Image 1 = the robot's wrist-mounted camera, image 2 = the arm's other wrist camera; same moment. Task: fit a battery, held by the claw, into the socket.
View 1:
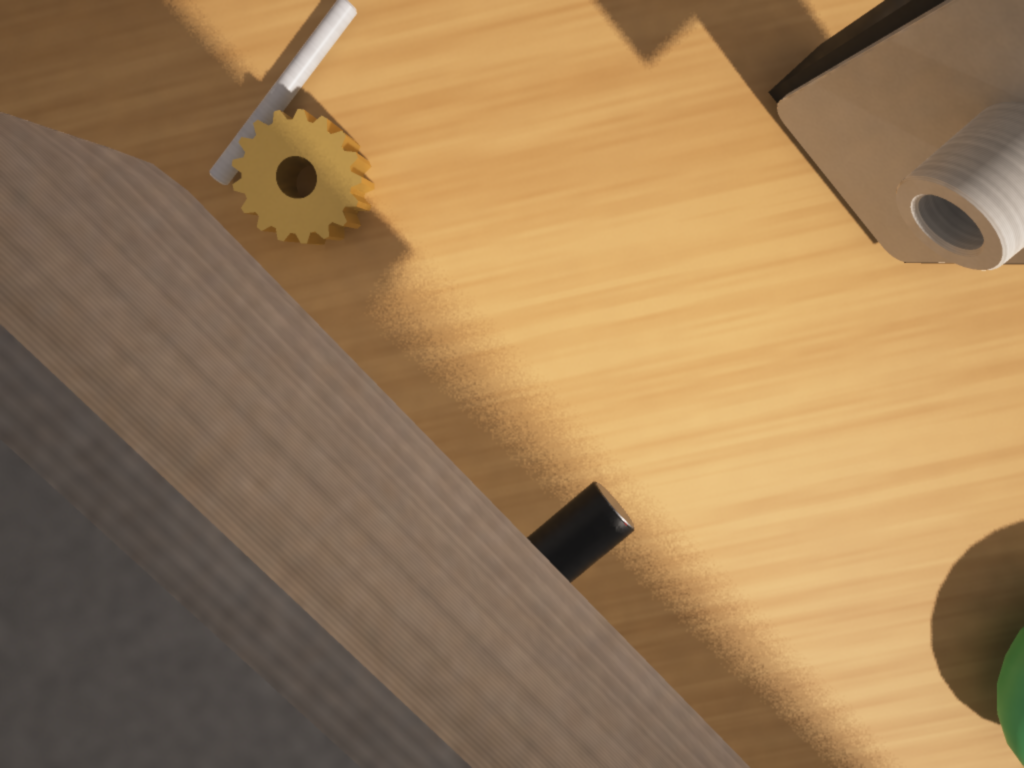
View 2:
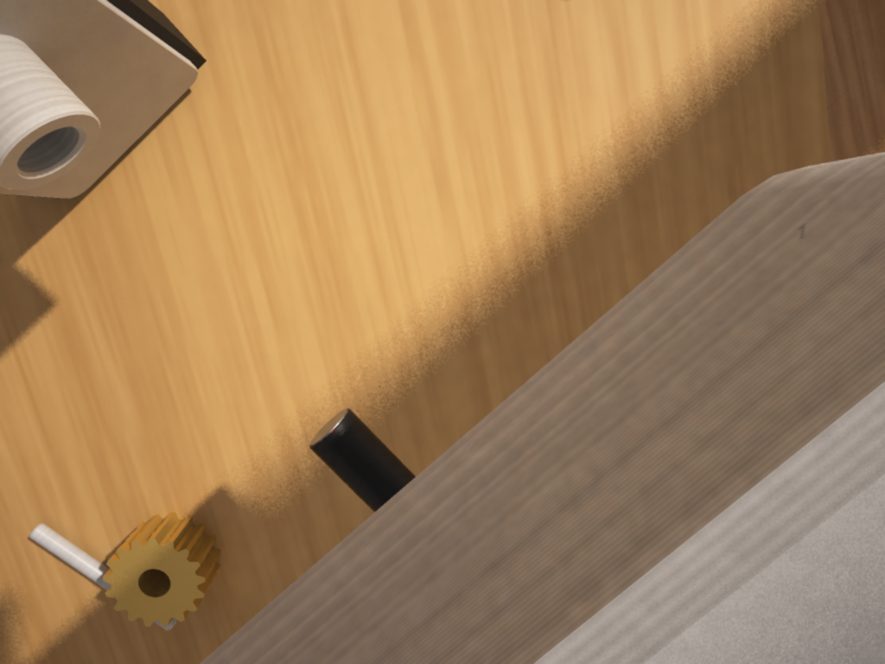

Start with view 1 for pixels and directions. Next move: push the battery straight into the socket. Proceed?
Yes. It's lined up and straight, so push it straight in.
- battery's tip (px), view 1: (615, 504)
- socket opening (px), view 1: (946, 225)
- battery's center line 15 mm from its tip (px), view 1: (548, 559)
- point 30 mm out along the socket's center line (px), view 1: (793, 355)
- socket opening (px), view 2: (52, 153)
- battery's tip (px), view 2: (328, 426)
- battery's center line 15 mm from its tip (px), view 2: (381, 479)
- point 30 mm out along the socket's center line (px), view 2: (182, 282)
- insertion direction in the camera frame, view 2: [-0.67, -0.73, -0.17]
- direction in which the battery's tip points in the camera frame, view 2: [-0.66, -0.73, -0.17]
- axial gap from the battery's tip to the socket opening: 67.8 mm
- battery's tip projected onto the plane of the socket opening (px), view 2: (53, 153)
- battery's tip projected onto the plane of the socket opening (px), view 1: (944, 225)
